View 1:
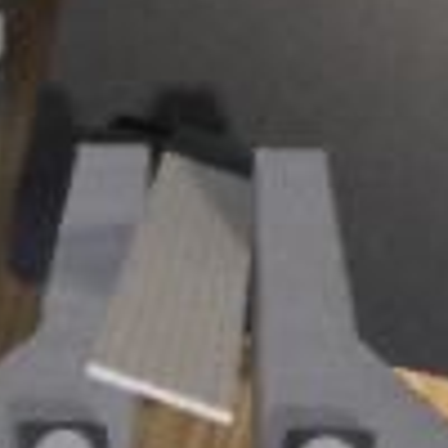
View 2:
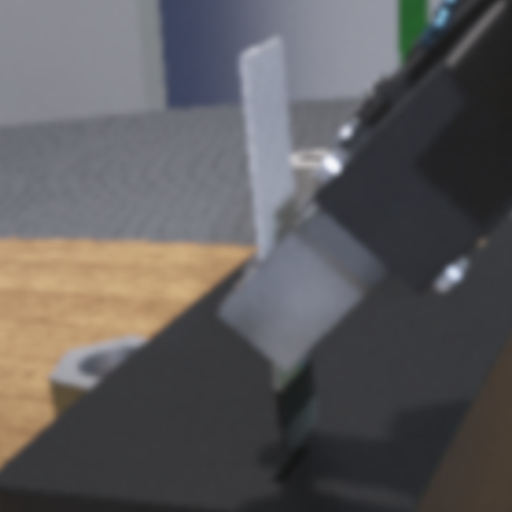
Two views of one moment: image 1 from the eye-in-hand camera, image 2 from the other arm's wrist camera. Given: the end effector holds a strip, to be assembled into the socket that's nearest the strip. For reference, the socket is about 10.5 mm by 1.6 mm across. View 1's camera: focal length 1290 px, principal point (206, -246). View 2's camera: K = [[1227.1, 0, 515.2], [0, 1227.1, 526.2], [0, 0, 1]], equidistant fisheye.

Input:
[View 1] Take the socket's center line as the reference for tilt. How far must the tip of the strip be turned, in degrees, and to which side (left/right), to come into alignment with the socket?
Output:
4 degrees, left

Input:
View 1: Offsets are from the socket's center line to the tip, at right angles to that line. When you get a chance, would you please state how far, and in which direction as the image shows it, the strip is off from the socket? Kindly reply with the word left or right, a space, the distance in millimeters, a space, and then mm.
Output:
right 6 mm

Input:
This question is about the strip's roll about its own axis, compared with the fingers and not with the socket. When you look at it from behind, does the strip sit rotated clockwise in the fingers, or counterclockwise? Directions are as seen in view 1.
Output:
clockwise

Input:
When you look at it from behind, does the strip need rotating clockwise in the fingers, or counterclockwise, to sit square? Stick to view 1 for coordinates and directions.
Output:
counterclockwise

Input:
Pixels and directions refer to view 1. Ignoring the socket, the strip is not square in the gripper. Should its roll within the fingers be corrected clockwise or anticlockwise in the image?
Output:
Anticlockwise

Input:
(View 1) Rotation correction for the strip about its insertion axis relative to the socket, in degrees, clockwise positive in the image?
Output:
-5
